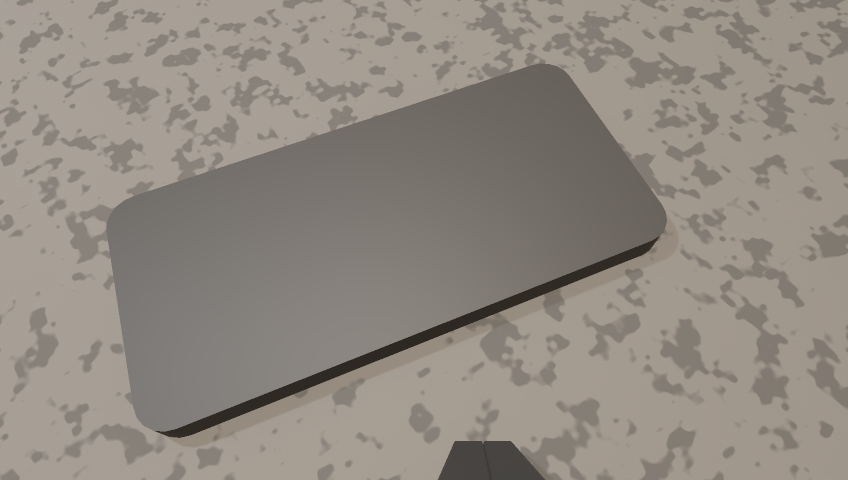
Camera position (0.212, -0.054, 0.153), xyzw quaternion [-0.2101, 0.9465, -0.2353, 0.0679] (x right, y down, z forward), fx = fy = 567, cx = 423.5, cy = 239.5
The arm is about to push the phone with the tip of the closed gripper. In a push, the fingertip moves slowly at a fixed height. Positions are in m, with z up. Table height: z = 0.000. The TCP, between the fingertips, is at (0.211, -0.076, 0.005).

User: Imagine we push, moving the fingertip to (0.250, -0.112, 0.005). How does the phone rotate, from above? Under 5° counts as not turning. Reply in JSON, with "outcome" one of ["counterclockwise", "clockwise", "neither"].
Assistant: {"outcome": "neither"}

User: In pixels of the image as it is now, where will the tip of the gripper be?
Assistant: (407, 272)

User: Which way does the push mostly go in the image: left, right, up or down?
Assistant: up

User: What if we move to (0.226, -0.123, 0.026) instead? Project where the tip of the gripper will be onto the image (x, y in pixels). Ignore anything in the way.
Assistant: (505, 239)
